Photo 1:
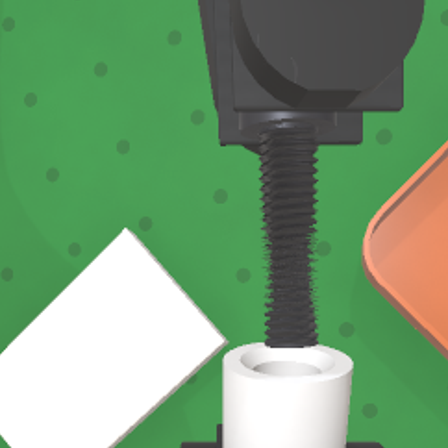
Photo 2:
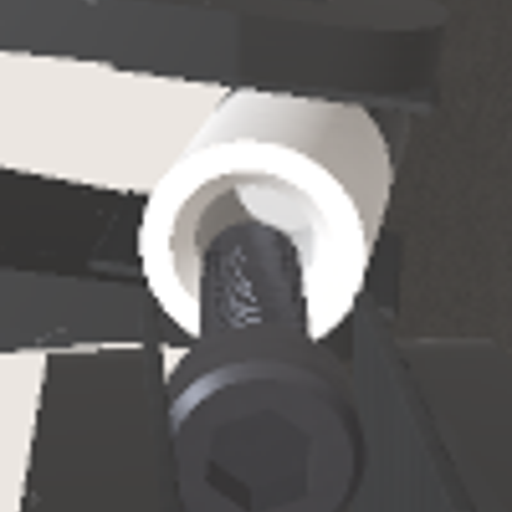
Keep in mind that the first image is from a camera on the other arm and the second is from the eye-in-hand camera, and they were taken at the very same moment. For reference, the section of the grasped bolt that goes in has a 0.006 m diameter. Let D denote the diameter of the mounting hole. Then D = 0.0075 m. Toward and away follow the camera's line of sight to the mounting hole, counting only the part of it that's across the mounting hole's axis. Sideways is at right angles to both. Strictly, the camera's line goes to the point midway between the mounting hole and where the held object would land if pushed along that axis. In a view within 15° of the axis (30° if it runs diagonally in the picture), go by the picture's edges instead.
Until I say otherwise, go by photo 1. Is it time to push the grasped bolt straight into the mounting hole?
No. Swing the grasped bolt's tail end 4° to the right and 10° nearer to the camera, pivoting on its leading end. Then guide it straight in.
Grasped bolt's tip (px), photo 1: [291, 345]
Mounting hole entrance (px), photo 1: [287, 360]
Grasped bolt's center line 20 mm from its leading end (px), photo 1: [287, 143]
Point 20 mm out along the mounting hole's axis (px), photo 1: [296, 156]
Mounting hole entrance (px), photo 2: [251, 250]
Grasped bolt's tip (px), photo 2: [250, 266]
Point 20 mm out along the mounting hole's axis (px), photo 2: [181, 385]
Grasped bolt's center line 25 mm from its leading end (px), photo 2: [260, 448]
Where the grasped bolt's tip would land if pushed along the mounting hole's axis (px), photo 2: [255, 257]
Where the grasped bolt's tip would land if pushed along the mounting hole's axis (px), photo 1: [290, 359]
